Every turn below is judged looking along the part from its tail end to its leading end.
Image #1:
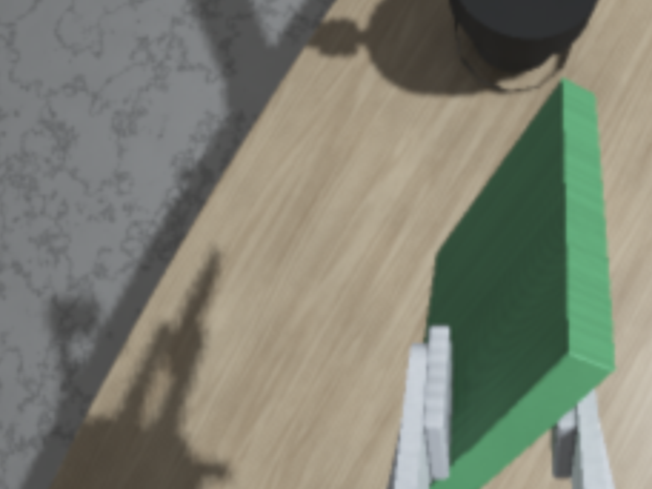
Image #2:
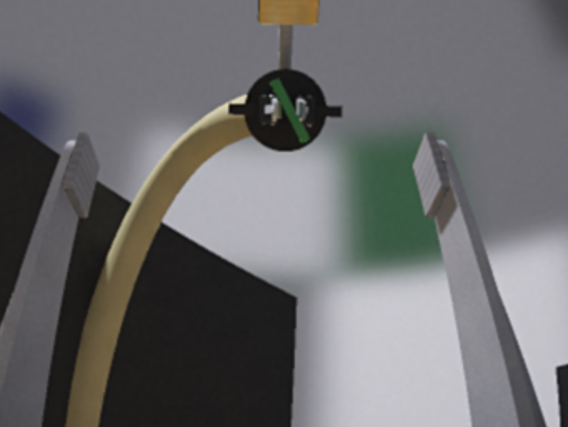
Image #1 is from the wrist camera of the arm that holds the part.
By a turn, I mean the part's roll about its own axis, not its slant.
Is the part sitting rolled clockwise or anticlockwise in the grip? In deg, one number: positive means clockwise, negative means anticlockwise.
29
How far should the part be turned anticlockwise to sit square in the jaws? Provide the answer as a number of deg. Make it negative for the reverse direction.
29
